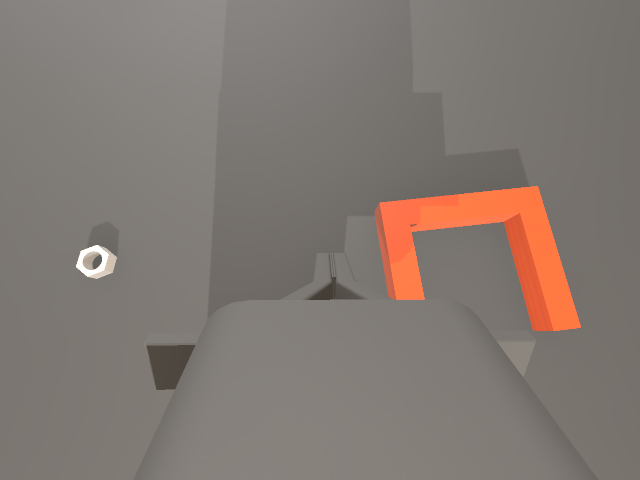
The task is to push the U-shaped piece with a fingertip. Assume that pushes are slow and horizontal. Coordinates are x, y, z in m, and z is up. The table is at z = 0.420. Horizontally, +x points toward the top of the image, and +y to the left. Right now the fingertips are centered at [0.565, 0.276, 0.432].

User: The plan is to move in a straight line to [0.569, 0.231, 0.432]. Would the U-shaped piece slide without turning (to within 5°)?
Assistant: Yes

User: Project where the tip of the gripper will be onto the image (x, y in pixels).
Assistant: [409, 260]

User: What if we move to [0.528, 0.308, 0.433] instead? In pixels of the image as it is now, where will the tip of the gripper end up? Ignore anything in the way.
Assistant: [270, 335]

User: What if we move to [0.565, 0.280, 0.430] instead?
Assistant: [322, 265]
